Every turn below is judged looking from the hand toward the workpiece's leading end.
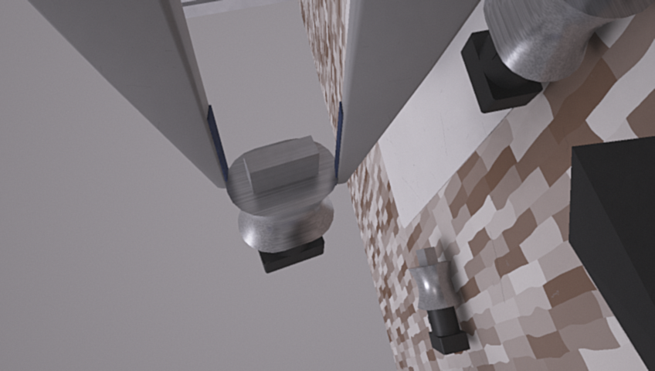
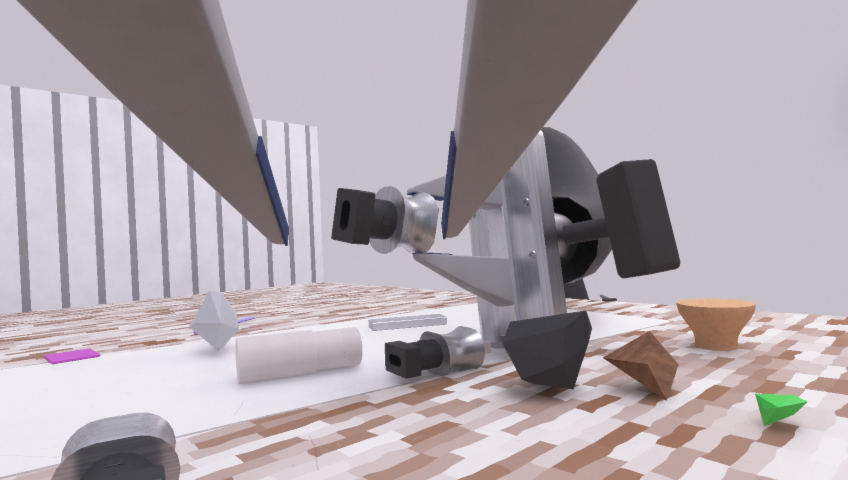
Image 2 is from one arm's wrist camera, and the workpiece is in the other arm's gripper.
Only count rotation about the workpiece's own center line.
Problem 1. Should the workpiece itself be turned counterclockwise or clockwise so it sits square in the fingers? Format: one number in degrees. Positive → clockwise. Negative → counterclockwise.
+18
